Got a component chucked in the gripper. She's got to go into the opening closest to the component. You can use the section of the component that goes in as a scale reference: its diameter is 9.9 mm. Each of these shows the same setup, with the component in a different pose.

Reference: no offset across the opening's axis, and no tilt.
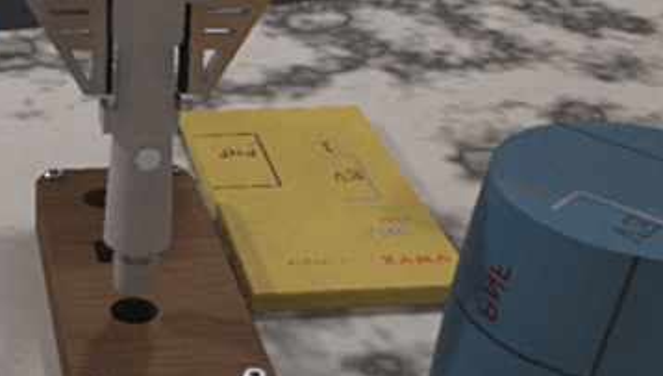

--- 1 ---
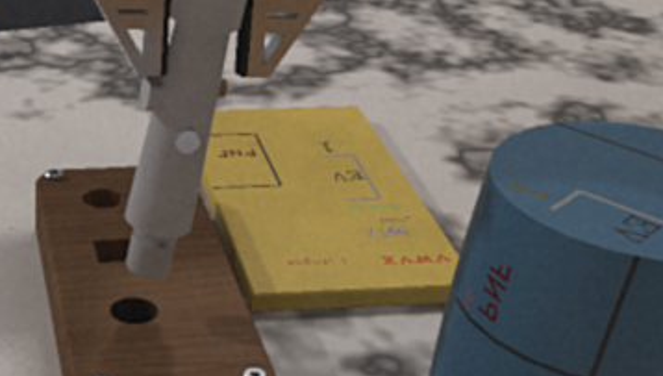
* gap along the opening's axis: 11.0 mm

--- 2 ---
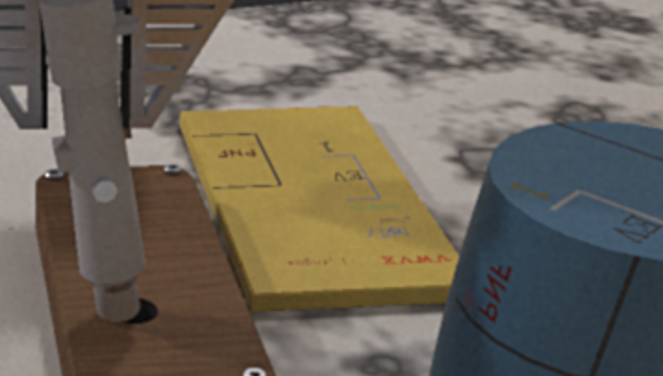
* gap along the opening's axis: 0.8 mm

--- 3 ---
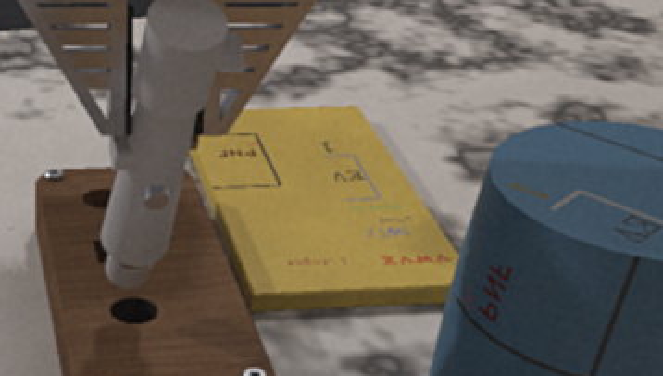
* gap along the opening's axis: 10.4 mm

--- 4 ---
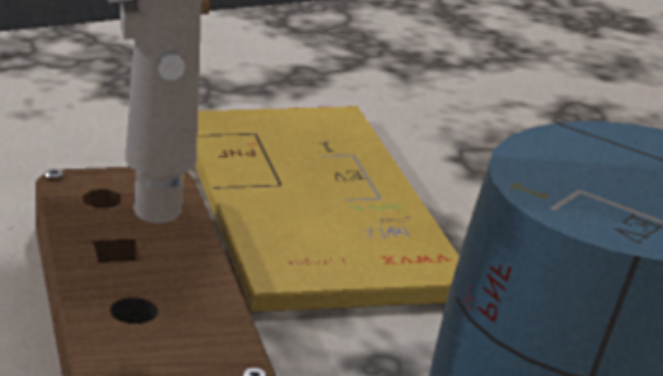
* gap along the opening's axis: 28.2 mm
